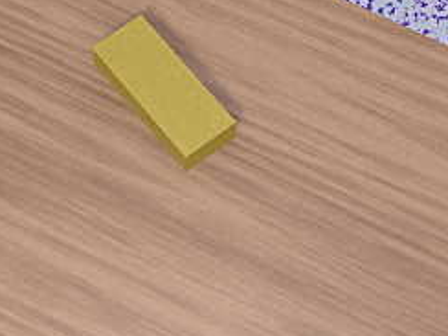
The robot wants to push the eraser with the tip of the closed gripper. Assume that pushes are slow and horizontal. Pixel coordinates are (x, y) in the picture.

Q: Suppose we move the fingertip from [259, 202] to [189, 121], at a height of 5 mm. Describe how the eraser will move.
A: It slides along with almost no turn.
